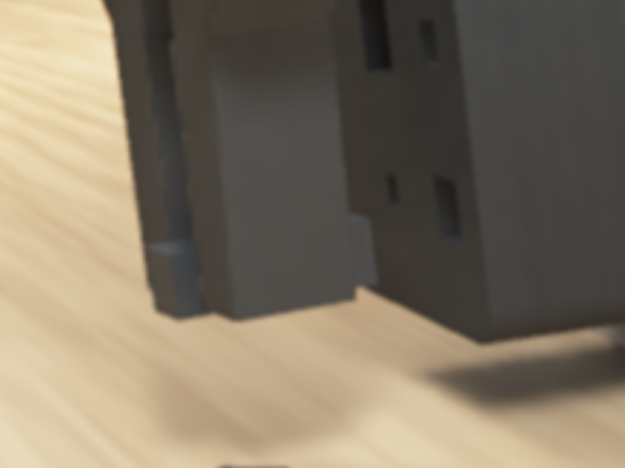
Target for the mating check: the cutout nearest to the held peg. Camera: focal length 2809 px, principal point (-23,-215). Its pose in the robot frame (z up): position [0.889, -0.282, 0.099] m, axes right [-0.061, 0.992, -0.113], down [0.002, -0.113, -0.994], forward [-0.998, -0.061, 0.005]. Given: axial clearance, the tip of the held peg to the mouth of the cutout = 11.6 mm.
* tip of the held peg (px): (358,247)
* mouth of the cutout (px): (447,210)
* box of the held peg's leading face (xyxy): [341, 211, 377, 284]
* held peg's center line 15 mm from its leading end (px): (239,269)
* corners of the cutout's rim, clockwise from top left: (432,173), (455,181), (462,248), (440,239)
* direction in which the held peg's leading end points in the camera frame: [0.95, -0.11, 0.30]
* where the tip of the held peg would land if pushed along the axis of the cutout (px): (454,234)
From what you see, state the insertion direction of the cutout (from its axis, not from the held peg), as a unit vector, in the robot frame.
[-0.24, 0.97, 0.00]
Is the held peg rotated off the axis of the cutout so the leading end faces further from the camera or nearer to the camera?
further
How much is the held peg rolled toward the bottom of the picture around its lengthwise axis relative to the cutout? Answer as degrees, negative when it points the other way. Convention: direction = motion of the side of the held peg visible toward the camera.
0
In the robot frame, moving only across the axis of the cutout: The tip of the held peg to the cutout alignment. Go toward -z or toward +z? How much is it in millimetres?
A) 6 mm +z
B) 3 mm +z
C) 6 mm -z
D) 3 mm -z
B
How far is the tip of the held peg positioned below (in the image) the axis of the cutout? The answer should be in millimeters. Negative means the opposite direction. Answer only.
3
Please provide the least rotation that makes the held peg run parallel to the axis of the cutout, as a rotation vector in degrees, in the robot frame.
[0, 0, -7]
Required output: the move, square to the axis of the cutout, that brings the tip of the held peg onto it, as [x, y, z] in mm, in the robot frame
[-1.5, -0.4, 2.5]
